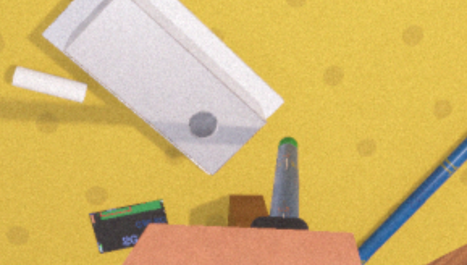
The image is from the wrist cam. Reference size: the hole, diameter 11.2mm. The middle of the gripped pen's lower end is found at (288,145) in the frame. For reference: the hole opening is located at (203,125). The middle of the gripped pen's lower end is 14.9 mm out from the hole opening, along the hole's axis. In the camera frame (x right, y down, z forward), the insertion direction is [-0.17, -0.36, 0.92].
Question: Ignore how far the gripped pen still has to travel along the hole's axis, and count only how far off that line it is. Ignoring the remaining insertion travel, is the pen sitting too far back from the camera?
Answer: Yes.

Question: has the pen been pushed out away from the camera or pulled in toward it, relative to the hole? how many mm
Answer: pushed out away from the camera, 13.0 mm

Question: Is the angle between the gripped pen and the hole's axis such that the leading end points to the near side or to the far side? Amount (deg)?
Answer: Far side, 14 degrees

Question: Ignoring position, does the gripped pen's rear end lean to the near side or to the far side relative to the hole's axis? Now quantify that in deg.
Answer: Near side, 14 degrees

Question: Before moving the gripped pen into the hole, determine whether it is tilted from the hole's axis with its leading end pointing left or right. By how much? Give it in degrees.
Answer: Right, 7 degrees

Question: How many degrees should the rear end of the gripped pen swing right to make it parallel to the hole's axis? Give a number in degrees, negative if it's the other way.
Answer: 7
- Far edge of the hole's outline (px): (207,137)
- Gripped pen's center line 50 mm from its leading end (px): (286,175)
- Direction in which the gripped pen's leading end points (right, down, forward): [0.01, -0.18, 0.98]
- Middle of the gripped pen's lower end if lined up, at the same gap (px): (205,139)
